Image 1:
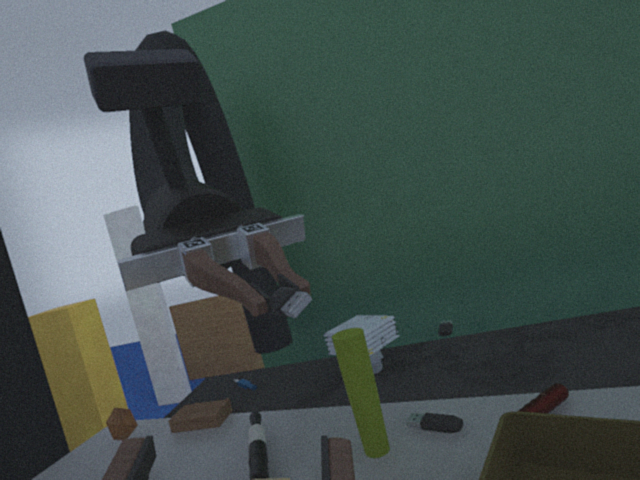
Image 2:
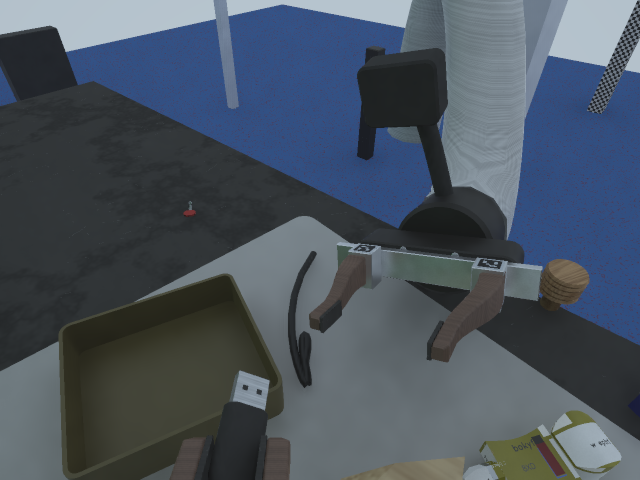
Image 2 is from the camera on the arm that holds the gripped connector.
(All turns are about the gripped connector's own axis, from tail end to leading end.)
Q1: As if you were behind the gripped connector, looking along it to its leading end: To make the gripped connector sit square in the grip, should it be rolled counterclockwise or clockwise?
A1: counterclockwise
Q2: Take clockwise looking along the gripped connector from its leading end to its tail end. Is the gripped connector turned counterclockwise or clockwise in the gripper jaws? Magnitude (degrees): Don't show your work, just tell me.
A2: 29° counterclockwise
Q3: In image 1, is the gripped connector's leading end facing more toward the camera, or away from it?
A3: toward
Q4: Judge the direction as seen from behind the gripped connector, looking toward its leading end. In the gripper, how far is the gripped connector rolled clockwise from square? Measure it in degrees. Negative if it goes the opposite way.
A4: 29
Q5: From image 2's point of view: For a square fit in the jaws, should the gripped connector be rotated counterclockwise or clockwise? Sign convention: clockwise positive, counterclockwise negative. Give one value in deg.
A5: -29
